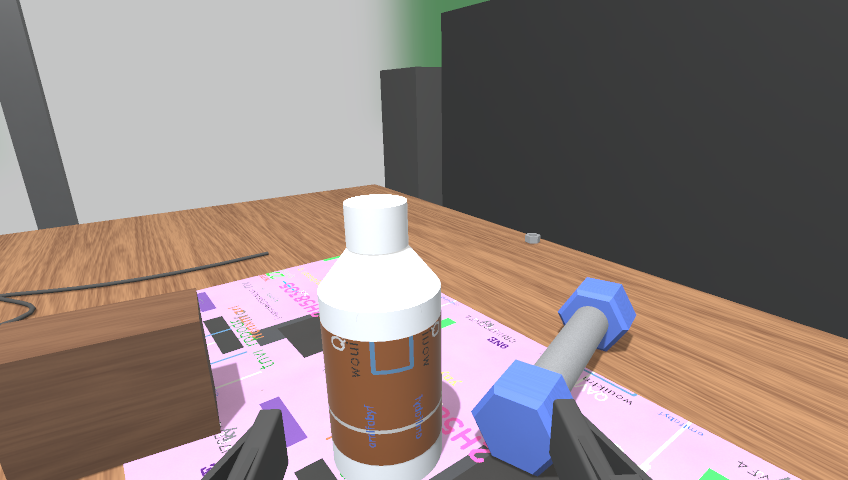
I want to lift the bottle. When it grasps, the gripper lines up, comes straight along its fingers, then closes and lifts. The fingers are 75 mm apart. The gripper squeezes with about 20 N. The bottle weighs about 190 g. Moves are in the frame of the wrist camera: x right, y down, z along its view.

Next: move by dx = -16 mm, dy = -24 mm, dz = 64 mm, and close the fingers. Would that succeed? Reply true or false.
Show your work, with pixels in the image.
Open fingertips: [293, 312] and [470, 307]
Their height above the table: 90 mm
Way in: clear.
The fingers overlap it by 8 mm from their tips.
They meet a corner or a slope.
That's too steep for friction to hold.
Answer: false
